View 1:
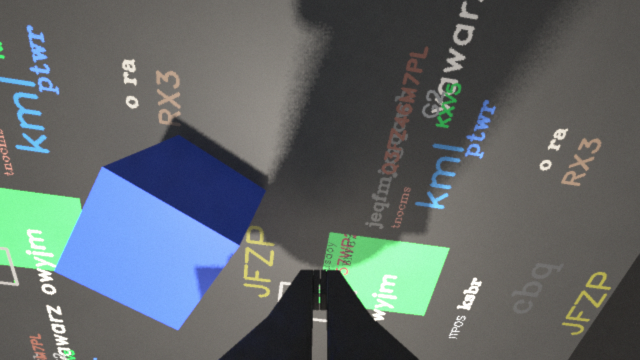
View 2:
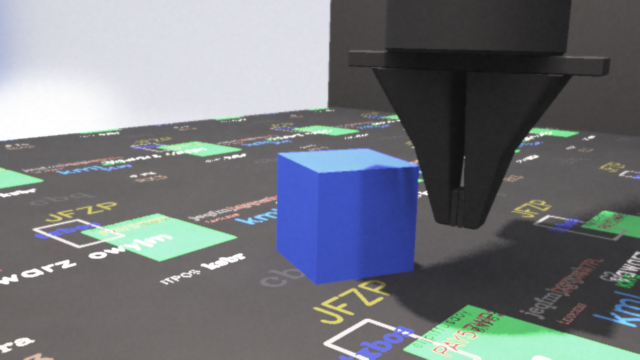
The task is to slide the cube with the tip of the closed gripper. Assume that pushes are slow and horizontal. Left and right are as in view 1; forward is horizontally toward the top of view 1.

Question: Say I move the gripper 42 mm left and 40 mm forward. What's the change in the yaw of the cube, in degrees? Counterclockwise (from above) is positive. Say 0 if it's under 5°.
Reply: 44

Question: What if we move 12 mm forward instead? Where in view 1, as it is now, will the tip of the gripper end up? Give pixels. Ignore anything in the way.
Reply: (320, 253)

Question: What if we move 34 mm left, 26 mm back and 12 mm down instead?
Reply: (251, 301)

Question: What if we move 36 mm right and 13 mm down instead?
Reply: (396, 258)

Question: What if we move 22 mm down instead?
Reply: (320, 246)

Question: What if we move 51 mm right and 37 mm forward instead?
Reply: (455, 198)

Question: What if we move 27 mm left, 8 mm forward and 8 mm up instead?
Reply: (249, 273)

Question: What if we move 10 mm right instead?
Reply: (343, 277)
